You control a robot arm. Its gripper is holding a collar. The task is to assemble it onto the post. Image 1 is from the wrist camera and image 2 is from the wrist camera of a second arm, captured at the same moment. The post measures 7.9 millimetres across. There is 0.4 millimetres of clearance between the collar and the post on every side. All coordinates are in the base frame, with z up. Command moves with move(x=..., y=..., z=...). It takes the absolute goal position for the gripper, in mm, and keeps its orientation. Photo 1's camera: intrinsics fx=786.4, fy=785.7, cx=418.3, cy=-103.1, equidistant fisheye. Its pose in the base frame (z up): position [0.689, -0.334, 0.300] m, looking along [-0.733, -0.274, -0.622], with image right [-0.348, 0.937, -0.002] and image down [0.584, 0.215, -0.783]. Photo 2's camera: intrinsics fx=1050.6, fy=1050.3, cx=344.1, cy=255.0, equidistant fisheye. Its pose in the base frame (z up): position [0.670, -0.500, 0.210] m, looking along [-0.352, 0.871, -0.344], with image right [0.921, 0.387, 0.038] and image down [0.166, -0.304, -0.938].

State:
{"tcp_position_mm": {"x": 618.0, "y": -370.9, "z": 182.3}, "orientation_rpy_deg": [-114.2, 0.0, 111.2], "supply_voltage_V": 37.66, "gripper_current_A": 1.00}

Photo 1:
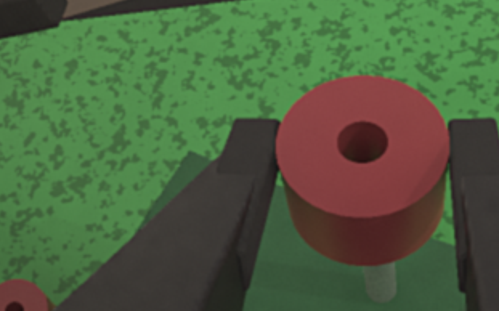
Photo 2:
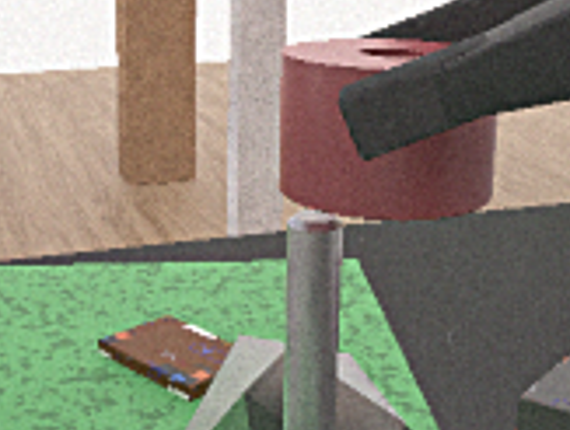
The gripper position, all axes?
{"x": 618.0, "y": -370.9, "z": 182.3}
